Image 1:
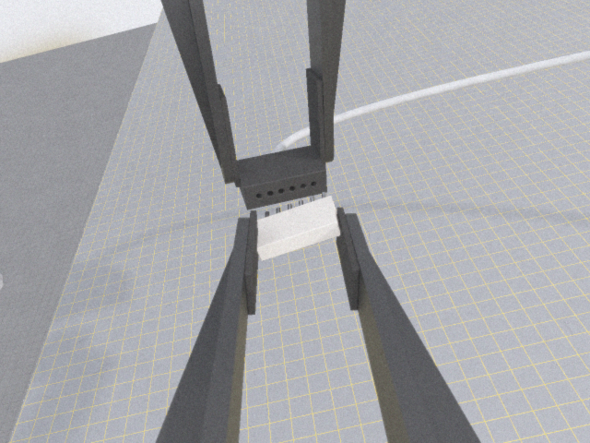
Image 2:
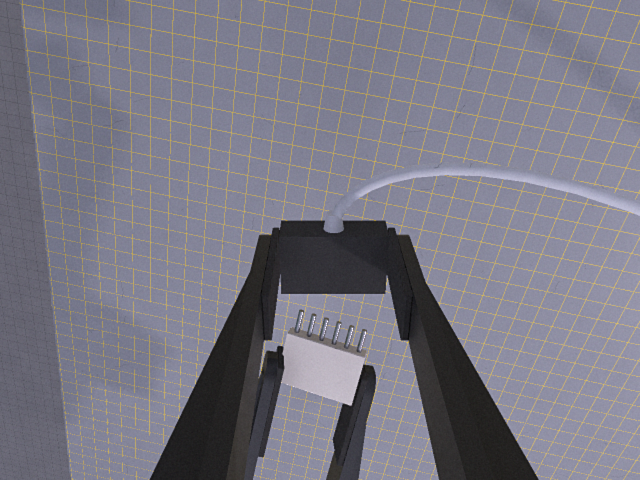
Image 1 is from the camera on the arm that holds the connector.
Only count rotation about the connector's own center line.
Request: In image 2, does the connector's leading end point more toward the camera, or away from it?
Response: Toward
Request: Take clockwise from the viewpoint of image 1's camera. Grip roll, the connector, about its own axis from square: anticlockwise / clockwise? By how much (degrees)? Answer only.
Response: 18° anticlockwise
